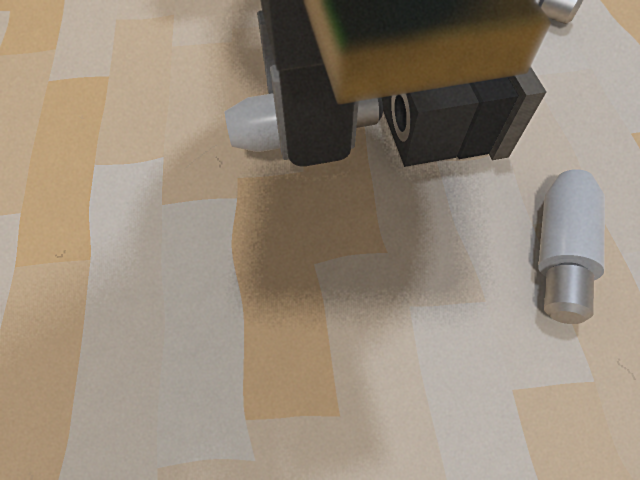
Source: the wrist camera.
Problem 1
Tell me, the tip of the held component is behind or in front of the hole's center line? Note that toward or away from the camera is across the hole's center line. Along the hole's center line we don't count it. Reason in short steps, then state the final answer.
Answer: Tip at [379, 104], hole at [400, 113]
Gap along the axis ≈ 7.3 mm
Pushed straight in, it lands at [402, 100]
Its miss has a component of 3.6 px toward the viewer
Scale that way ≈ 1.05 px/mm
Offset = 3.6 / 1.05 = 3.4 mm
Answer: In front

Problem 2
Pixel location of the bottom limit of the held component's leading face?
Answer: [380, 117]

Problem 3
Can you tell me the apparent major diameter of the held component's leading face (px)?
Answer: 27

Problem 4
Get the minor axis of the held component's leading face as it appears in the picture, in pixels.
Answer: 7

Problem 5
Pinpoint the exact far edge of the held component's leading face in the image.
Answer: [375, 105]

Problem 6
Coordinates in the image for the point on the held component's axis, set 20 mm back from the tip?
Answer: [312, 115]

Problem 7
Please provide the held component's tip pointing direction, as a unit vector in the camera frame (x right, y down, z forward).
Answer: [0.98, -0.19, 0.10]

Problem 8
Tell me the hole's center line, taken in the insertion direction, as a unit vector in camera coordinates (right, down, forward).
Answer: [0.98, -0.19, 0.10]

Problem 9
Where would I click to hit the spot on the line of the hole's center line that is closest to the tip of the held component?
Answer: [377, 116]
